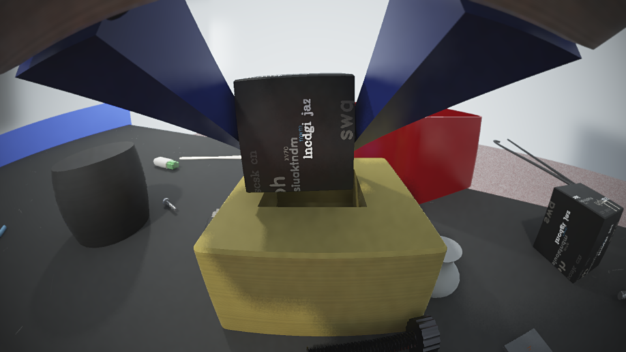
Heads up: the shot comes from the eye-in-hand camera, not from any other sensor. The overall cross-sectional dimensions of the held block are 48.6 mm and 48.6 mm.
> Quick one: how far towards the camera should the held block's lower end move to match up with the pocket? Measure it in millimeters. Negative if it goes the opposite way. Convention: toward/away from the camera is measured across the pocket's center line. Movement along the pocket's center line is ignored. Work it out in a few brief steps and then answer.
Lower end at (300, 171), pocket at (313, 185)
Gap along the axis ≈ 7.5 mm
Pushed straight in, it lands at (301, 184)
Its miss has a component of 1.1 px away from the camera
Scale that way ≈ 0.73 px/mm
Offset = 1.1 / 0.73 = 1.5 mm
Answer: 1.5
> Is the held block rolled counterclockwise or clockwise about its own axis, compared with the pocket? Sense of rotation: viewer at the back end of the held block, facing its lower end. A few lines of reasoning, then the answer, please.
Across its lower end, its midline runs from (257, 173) to (344, 170)
Matched to the pocket, that would run from (257, 172) to (344, 170)
So it's rolled about 2° counterclockwise
Answer: Counterclockwise
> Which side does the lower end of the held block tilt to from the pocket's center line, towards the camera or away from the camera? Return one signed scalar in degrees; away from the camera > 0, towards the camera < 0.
2
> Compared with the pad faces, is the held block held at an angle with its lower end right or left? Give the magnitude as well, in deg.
1° right
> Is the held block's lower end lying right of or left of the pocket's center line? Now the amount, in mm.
6.7 mm left
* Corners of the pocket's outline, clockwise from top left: (275, 169), (354, 169), (367, 207), (257, 206)
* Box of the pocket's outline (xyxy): [257, 169, 367, 207]
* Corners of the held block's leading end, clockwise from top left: (264, 158), (339, 155), (350, 189), (248, 192)
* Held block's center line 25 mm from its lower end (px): (298, 125)
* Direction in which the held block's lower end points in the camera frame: [0.03, 0.92, 0.40]
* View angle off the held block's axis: 68°
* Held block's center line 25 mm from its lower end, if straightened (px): (299, 125)
